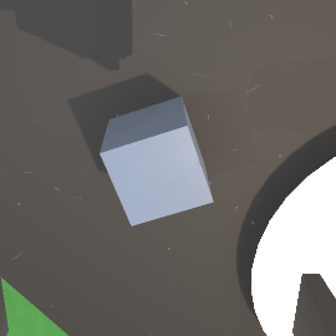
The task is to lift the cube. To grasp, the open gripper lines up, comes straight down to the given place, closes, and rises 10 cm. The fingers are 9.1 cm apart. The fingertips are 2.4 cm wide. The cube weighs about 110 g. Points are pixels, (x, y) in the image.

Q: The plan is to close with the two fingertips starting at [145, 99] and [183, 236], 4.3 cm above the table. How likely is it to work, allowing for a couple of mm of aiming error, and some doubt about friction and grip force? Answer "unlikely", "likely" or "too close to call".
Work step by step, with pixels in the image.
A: Way in: clear.
The fingers overlap it by 0.7 cm from their tips.
Width at the pads: 5.1 cm
Once gripped, the pads press on it head-on.
Weight: about 110 g
Center of mass: [157, 157], 0.4 cm horizontally from the middle of where it's gripped
The pads can hold that.
Answer: likely
